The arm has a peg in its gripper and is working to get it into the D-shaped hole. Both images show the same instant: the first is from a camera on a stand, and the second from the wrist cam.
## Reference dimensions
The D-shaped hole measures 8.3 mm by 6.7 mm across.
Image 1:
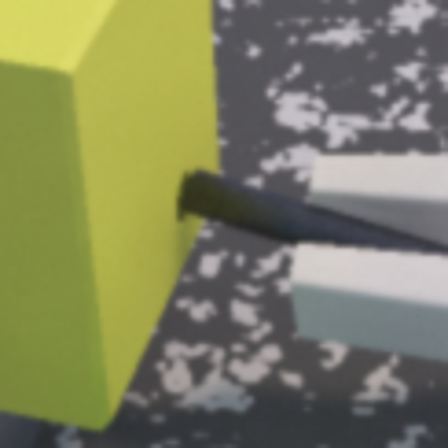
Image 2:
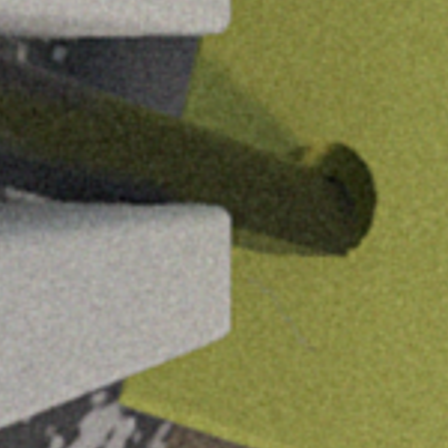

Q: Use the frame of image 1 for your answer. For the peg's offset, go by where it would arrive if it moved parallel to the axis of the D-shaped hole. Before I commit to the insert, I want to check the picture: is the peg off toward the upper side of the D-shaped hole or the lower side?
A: It's off toward the upper side in the picture.
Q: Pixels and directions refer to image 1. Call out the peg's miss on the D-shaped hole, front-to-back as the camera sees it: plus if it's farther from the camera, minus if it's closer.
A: +1.4 mm
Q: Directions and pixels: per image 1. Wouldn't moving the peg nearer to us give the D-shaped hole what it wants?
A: Yes
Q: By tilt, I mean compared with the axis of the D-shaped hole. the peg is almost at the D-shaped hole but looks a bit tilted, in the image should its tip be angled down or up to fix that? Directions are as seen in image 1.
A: its tip should be angled down.
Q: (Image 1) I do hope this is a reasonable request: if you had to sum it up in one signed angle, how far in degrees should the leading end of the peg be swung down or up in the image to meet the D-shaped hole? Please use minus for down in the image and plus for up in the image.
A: -7°
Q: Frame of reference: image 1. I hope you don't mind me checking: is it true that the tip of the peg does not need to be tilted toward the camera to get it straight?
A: No
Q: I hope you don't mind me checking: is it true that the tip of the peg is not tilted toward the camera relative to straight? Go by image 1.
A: Yes
